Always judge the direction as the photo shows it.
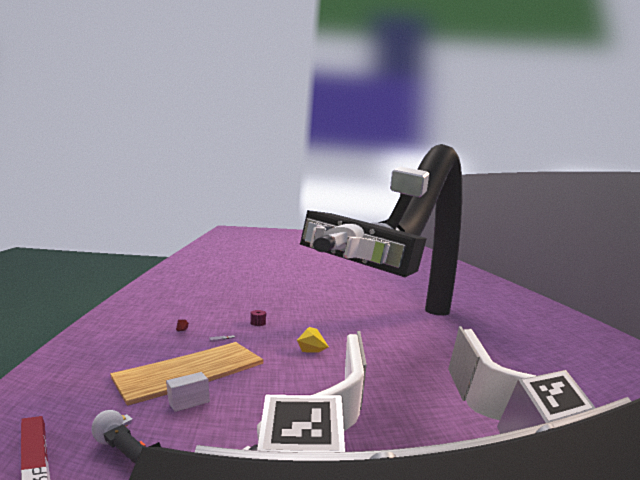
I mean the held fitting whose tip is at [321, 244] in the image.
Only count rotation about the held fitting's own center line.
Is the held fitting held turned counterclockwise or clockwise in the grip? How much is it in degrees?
Counterclockwise, 24 degrees

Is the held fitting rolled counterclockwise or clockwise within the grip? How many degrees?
Counterclockwise, 24 degrees

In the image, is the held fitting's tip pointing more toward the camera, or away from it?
Toward
